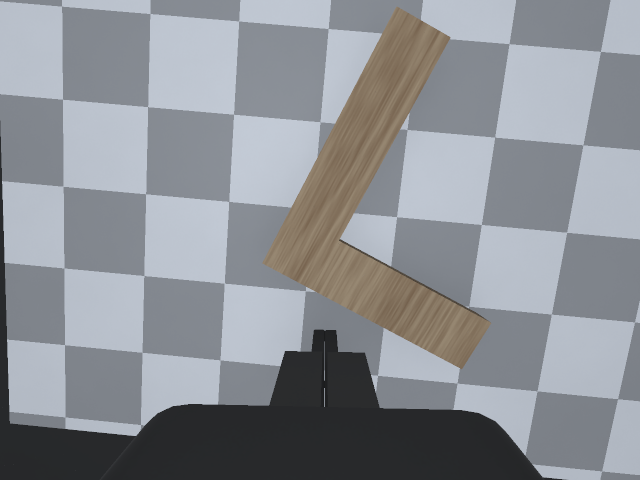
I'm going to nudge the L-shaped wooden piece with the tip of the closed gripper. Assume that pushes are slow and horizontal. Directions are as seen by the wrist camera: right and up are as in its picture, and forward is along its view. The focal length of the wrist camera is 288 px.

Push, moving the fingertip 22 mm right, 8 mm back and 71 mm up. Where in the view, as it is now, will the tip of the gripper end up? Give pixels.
(368, 212)

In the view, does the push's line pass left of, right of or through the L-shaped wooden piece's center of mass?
Through it

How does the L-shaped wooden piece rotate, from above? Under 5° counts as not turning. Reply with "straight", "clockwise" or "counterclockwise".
straight
